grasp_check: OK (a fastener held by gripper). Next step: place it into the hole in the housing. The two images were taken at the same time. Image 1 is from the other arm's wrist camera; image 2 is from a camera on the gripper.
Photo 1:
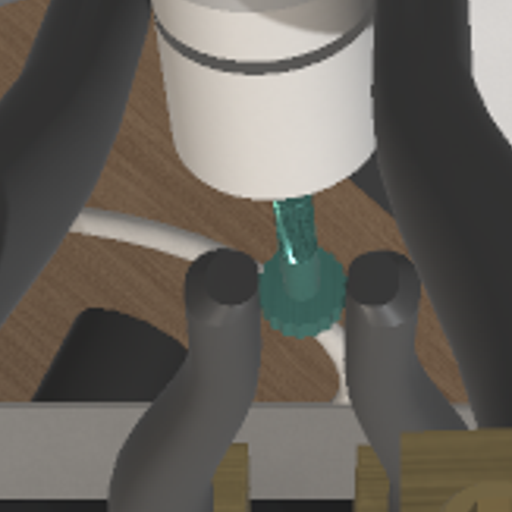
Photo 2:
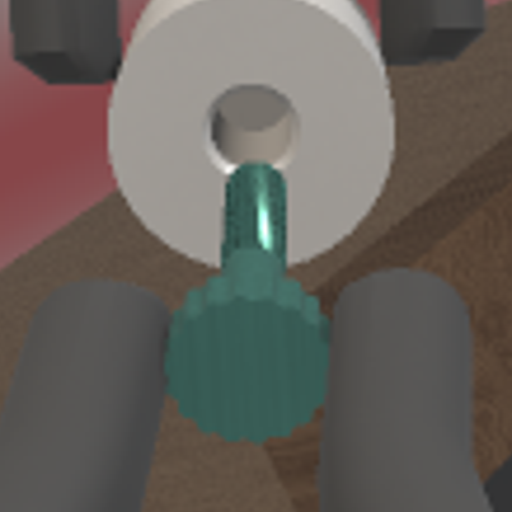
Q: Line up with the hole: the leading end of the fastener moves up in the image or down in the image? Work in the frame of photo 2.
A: up
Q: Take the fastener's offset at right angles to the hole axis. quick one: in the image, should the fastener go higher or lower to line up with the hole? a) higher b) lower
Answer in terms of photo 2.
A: a
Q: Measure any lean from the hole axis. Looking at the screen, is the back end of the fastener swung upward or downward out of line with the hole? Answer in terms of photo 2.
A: downward
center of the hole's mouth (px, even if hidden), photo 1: [279, 119]
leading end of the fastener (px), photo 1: [291, 190]
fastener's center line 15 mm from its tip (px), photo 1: [299, 260]
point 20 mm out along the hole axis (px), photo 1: [293, 259]
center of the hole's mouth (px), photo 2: [251, 132]
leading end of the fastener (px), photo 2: [256, 187]
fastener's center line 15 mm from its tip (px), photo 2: [251, 296]
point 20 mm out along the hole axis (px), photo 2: [247, 195]
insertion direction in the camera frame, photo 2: [-0.09, -0.20, 0.98]
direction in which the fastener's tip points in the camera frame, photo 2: [-0.07, -0.42, 0.90]
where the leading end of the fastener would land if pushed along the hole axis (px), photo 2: [257, 152]
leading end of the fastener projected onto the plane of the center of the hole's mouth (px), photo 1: [283, 108]
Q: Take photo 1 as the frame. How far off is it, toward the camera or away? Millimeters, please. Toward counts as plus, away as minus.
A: -1 mm
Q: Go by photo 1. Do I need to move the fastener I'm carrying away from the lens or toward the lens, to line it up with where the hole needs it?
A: I need to move it toward the lens.
